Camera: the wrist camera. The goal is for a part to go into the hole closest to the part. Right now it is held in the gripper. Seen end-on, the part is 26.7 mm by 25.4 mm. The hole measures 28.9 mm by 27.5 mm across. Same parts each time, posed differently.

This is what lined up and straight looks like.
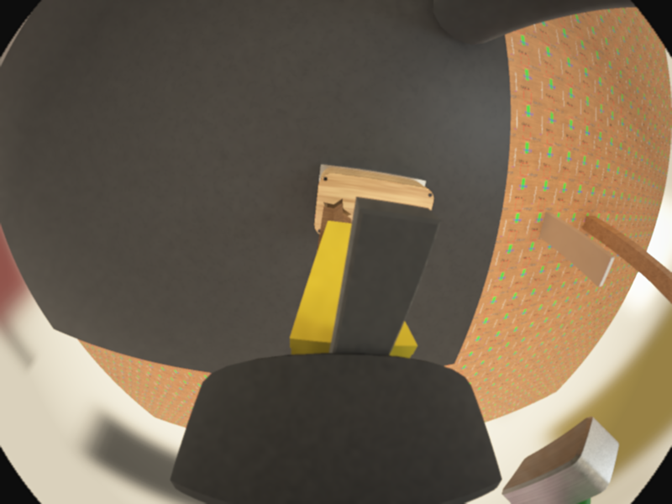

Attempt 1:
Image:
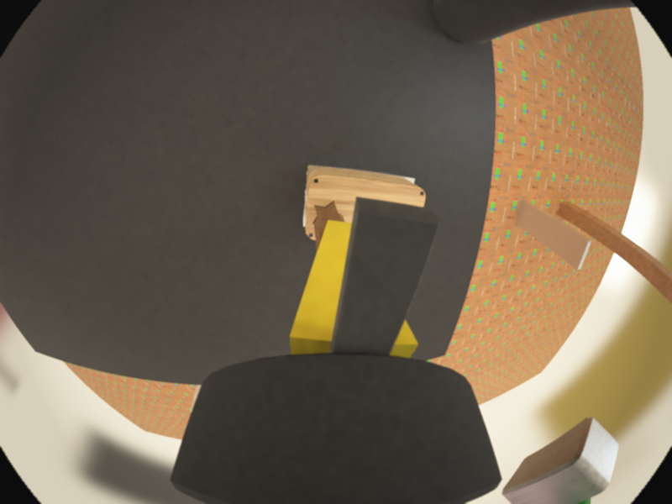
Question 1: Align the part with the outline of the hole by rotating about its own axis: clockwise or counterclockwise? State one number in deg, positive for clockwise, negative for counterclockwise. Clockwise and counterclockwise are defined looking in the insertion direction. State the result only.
0

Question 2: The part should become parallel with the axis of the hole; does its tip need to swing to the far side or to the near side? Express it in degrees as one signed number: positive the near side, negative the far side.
0

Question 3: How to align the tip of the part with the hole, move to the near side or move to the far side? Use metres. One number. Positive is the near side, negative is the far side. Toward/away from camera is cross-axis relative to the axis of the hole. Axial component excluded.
0.000
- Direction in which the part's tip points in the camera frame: [-0.12, -0.50, 0.86]

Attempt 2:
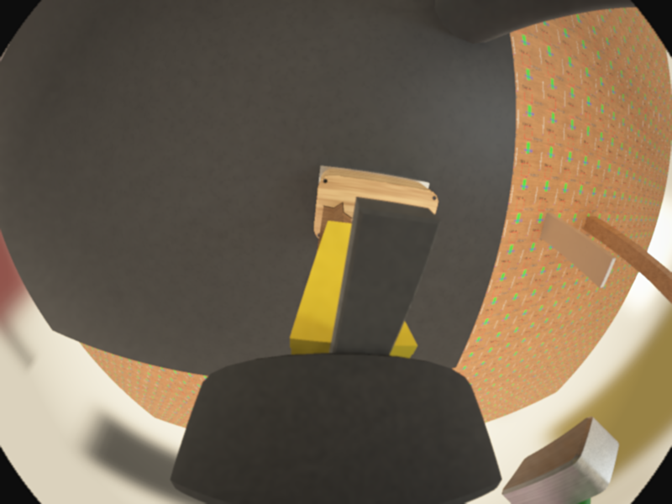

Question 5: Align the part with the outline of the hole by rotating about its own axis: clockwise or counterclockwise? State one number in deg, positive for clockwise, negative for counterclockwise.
0

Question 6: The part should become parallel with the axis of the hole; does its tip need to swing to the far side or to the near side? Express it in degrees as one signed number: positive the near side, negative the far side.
0

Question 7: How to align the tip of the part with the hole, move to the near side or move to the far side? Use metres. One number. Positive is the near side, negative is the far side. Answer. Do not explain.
0.000
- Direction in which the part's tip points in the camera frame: [0.00, -0.49, 0.87]
